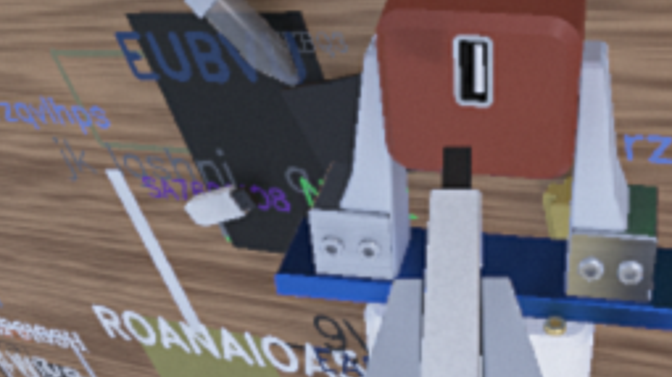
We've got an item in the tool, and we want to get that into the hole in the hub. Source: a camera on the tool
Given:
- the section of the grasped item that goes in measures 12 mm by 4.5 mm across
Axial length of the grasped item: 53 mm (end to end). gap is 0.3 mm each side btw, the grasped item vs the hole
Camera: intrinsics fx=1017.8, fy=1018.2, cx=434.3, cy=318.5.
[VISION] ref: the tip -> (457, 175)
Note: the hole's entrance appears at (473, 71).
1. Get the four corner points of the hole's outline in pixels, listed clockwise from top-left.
(458, 39), (487, 41), (487, 102), (460, 100)
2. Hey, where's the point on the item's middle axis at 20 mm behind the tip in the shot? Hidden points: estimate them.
(455, 265)
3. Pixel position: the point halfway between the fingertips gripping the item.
(451, 303)
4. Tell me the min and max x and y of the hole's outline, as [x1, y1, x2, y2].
[458, 39, 487, 102]
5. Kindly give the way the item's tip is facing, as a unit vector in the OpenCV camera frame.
[0.04, -0.75, 0.66]
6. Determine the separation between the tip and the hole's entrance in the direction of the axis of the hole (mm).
27.3 mm
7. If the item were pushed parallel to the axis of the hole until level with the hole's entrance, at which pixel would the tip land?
(481, 78)
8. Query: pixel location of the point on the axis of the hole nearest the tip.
(448, 167)
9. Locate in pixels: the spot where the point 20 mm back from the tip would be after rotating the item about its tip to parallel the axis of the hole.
(436, 260)
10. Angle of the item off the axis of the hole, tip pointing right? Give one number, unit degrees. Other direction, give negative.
-8
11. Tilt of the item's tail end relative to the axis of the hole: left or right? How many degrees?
Right, 8°
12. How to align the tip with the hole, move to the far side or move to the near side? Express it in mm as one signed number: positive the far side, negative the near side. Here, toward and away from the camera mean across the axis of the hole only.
-1.0
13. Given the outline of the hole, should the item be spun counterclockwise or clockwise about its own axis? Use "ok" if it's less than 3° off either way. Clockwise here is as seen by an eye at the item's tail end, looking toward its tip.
ok
